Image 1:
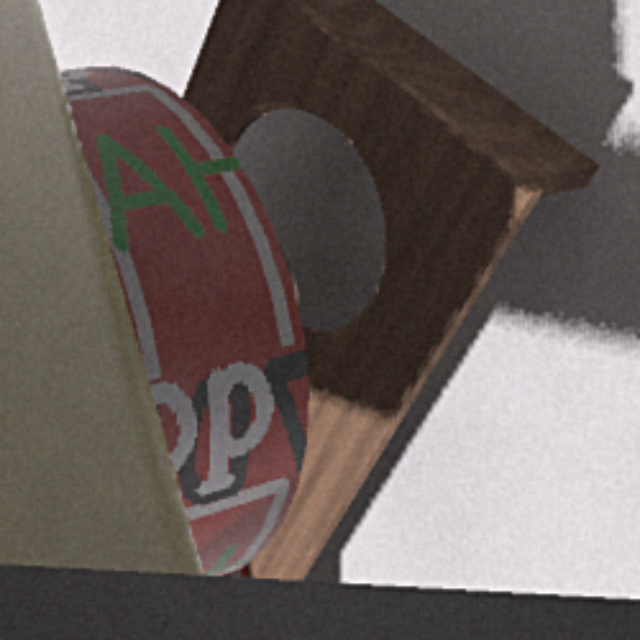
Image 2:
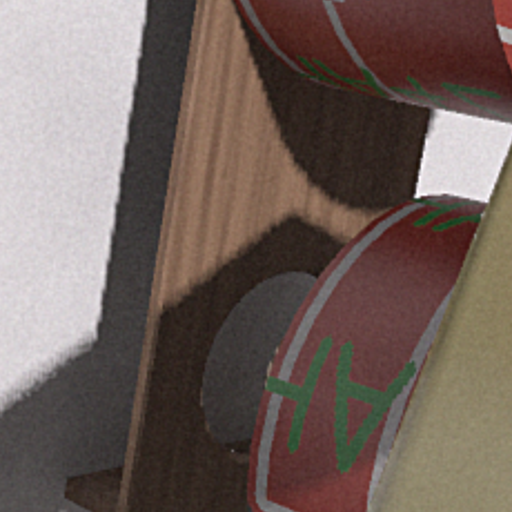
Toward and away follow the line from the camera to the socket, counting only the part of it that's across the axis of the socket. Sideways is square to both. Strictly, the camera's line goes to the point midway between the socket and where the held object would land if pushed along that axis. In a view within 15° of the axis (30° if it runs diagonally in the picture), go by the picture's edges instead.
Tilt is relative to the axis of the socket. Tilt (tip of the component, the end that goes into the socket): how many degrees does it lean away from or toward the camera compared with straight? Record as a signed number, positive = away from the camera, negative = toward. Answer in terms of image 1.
-2°
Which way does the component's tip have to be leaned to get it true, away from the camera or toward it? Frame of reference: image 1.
Away
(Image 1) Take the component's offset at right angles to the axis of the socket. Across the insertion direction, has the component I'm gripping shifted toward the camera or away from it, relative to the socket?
It has shifted toward the camera.
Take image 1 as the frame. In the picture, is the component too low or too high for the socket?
It's too low in the picture.
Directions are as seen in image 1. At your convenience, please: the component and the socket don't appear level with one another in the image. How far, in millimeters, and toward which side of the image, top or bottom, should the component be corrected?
Toward the top, 7.1 mm
